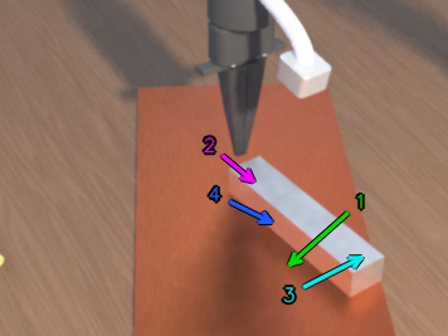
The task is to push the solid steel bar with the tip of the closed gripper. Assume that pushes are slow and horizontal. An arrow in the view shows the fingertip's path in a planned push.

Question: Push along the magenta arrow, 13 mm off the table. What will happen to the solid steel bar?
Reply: It slides along with almost no turn.
